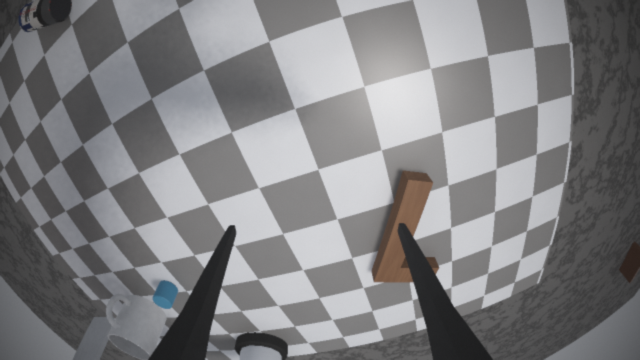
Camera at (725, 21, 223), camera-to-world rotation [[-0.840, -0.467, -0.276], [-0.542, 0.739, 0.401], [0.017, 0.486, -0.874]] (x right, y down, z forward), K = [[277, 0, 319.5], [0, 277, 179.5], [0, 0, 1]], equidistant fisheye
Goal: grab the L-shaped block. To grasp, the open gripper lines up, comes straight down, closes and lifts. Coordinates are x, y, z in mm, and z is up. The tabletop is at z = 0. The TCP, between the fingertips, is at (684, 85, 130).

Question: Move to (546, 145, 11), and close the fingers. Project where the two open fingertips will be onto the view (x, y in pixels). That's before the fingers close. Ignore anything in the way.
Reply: (361, 249) and (425, 245)

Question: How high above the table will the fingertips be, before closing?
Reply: 11 mm

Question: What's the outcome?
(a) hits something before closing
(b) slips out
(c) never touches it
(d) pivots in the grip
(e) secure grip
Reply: e

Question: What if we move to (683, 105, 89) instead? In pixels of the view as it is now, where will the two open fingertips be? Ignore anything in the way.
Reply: (241, 208) and (361, 207)

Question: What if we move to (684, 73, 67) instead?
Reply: (268, 151) and (384, 150)

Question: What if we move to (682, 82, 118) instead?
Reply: (248, 211) and (400, 209)

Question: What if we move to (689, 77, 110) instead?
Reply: (241, 187) and (391, 185)
